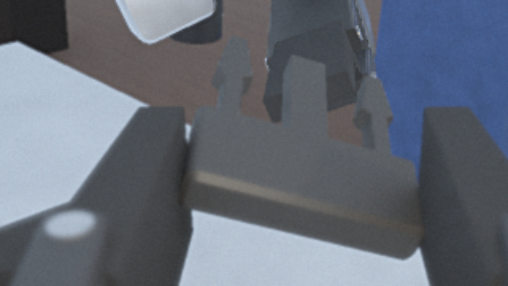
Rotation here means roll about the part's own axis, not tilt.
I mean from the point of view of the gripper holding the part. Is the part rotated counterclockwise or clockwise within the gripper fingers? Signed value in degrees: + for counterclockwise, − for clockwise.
-19
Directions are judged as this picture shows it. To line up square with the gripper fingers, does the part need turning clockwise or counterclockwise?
counterclockwise
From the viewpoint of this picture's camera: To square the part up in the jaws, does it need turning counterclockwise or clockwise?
counterclockwise
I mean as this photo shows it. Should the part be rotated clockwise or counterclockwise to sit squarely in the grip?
counterclockwise
